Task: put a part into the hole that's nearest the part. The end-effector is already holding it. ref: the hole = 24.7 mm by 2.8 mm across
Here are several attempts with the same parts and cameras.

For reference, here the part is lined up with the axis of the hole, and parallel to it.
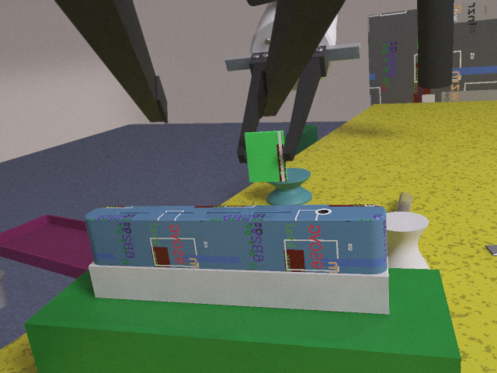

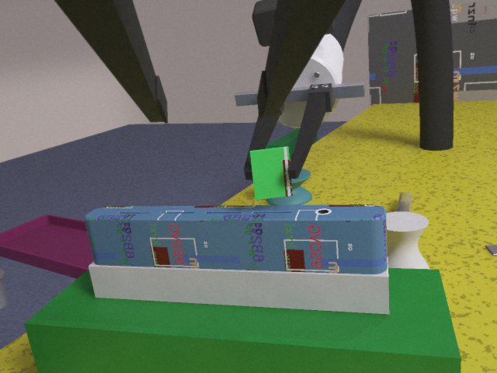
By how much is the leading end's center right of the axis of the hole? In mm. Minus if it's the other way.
+2.4
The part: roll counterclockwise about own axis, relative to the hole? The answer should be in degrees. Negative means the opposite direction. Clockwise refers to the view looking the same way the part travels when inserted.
+18
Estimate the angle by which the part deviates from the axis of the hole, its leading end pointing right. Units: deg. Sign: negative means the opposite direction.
0
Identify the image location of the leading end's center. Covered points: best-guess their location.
(273, 197)

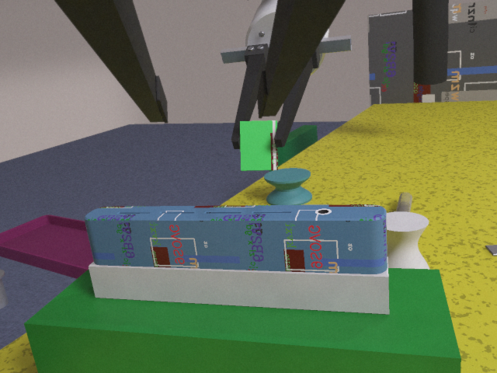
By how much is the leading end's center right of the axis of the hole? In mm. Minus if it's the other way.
-5.0
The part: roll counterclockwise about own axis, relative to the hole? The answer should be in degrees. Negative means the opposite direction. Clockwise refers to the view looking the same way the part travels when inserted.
+16
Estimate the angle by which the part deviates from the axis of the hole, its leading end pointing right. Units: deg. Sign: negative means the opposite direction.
-5
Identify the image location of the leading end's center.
(259, 170)

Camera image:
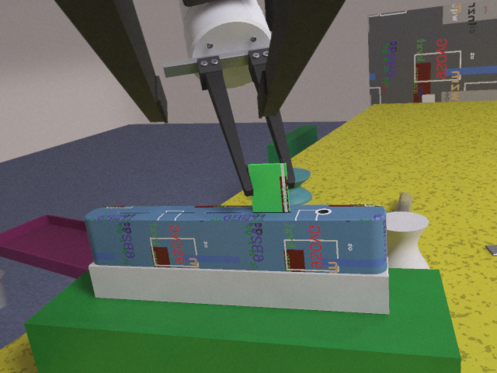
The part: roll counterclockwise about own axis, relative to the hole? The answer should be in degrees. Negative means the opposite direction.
0
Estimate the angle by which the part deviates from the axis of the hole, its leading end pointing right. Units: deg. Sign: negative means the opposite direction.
0
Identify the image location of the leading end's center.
(271, 211)
